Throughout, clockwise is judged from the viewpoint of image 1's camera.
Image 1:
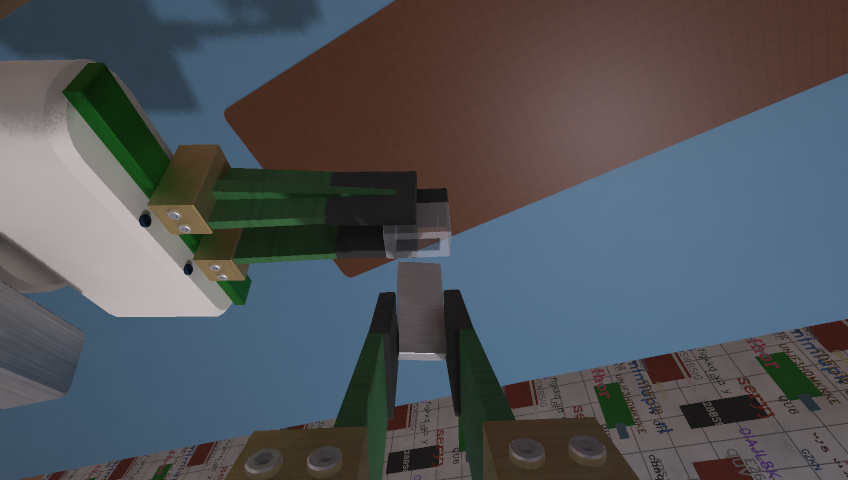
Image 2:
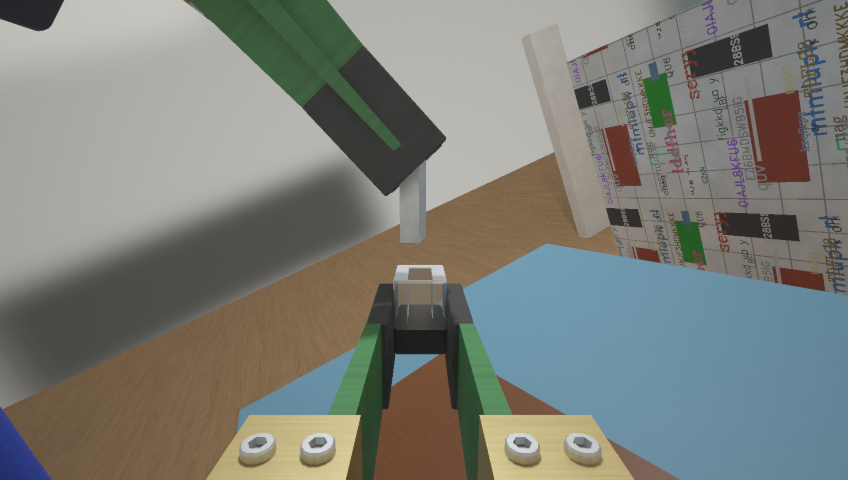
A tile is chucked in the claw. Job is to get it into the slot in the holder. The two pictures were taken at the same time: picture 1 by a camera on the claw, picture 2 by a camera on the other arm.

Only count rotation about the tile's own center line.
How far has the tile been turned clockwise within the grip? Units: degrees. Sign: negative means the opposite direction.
8.4

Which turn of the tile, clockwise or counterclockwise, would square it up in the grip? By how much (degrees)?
Counterclockwise, 8.4°
